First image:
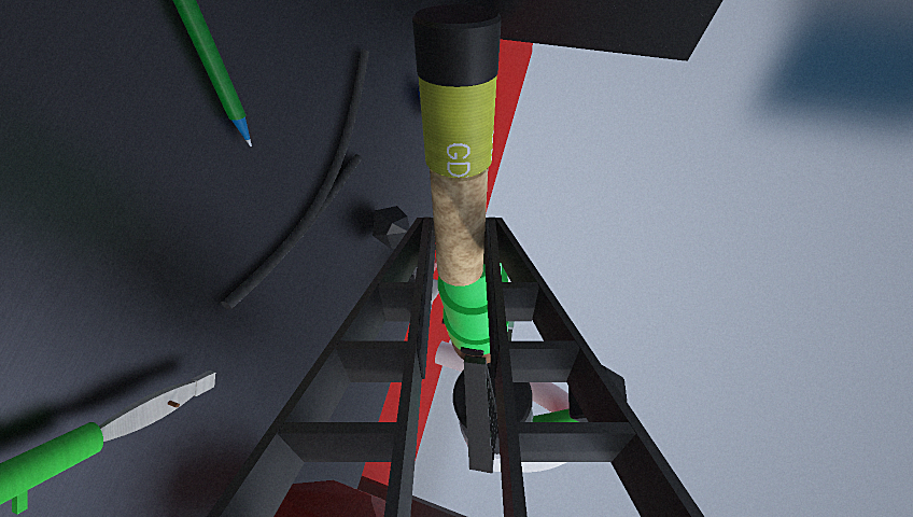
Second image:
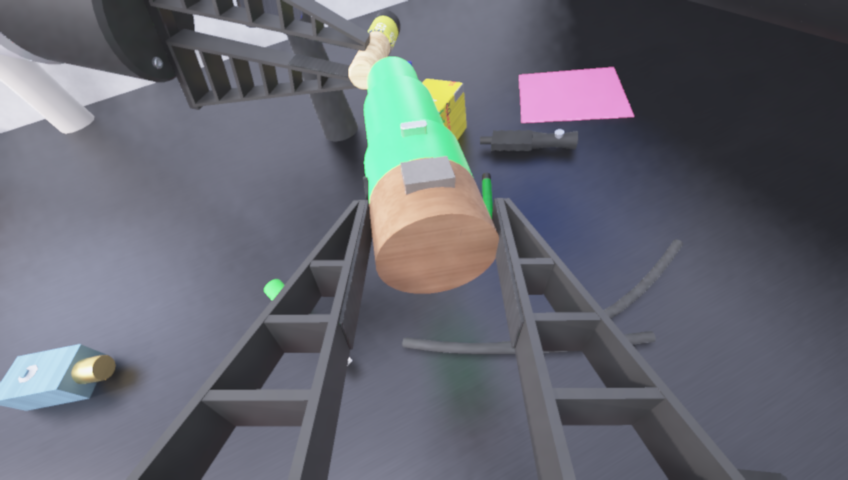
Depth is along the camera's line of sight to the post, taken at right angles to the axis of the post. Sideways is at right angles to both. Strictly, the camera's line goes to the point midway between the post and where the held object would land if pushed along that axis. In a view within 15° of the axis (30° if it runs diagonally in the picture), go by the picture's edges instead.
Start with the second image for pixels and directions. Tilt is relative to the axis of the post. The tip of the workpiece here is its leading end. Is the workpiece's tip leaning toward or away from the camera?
It's leaning away from the camera.
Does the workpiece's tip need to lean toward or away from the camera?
It needs to lean toward the camera.
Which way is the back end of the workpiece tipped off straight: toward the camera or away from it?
The back end is tipped toward the camera.
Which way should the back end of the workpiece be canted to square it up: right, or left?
It should be canted left.
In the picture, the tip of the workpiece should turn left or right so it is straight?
right
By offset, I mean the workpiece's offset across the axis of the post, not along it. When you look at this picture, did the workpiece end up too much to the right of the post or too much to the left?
right
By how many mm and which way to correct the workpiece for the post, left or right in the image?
13.0 mm left
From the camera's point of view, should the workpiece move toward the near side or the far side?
Toward the far side.
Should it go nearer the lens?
No
